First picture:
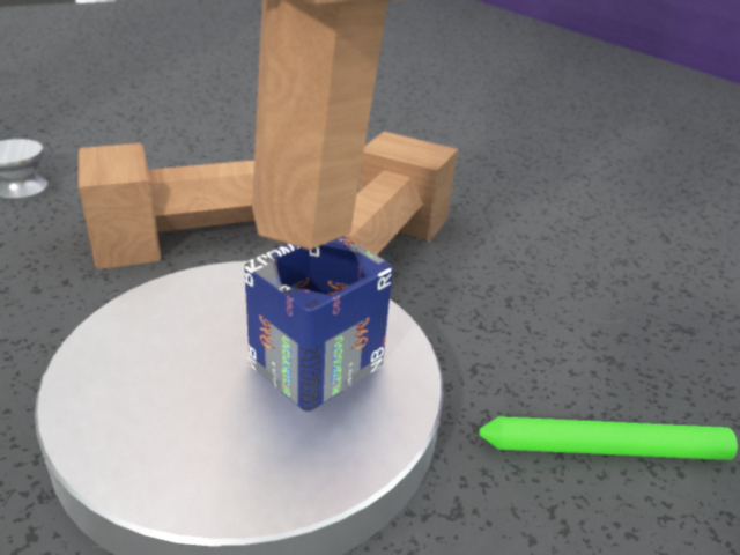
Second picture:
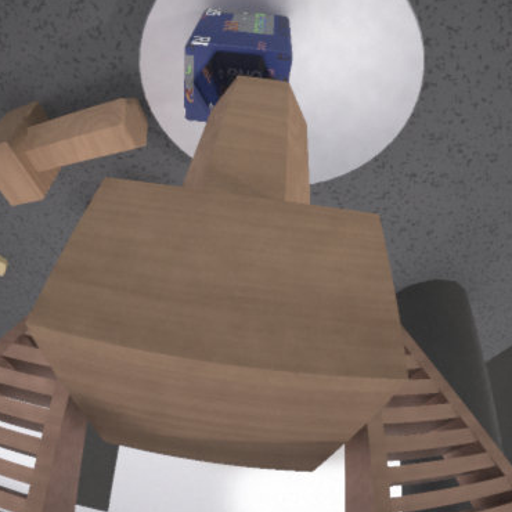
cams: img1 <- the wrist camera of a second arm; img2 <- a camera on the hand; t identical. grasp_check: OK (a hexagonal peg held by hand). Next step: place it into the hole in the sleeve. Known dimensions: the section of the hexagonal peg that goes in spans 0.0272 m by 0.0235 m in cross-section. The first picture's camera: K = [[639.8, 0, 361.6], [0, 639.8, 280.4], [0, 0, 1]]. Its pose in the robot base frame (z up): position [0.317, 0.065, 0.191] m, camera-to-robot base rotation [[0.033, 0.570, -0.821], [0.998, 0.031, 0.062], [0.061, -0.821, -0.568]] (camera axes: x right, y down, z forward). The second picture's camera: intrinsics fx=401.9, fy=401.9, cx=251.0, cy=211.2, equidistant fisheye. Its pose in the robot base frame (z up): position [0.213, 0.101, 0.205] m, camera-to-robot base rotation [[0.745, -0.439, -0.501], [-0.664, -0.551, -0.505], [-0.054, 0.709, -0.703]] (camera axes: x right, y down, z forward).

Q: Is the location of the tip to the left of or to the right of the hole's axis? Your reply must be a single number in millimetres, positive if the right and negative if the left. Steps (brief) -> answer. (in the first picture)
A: Tip at [300, 223], hole at [319, 264]
Gap along the axis ≈ 16.9 mm
Pushed straight in, it lands at [300, 277]
Its miss has a component of 19.2 px to the left
Scale that way ≈ 3.59 px/mm
Offset = 19.2 / 3.59 = 5.3 mm
=> -5.3
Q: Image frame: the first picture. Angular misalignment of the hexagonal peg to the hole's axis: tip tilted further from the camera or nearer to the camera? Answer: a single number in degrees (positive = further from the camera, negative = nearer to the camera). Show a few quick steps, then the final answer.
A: If it were straight, the hexagonal peg would be seen about 60° from end-on
It's seen about 59° from end-on
Its back end leans 60 - 59 = 1° nearer to the camera, so its tip points further from the camera
=> +1
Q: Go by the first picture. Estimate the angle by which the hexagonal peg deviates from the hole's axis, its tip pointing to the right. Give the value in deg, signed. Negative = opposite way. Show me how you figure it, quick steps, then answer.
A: Tip at [300, 223]
50 mm back along its center line: [321, 24]
If it were straight, that would be at [301, 21]
The difference has a component of 19.4 px to the right
At about 4.67 px/mm, that's 19.4 / 4.67 = 4.2 mm
Its back end leans asin(4.2 / 50) = 5° that way, so its tip points to the left
=> -5
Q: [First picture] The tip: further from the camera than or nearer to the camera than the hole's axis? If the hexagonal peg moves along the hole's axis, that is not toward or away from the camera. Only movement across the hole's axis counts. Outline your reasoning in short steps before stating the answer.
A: The first picture: tip at [300, 223], hole at [319, 264]
The second picture: tip at [259, 115], hole at [235, 88]
Let g be the gap along the axis, d the offset away from the first picture's camera, and s the offset to the right in the first picture
s ≈ -5.3 mm
In the first picture it looks 10.6 mm out along the axis: 0.84 g + 0.55 d + 0.01 s = 10.6
In the second picture it looks 8.0 mm across the axis (right is positive): -0.59 d - 0.81 s = 8.0
Solving: g = 16.8 mm, d = -6.3 mm
=> Nearer
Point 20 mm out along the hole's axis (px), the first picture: [321, 202]
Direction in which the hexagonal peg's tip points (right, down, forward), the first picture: [-0.15, 0.80, 0.58]
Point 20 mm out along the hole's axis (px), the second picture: [229, 121]
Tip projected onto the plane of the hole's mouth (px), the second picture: [261, 87]
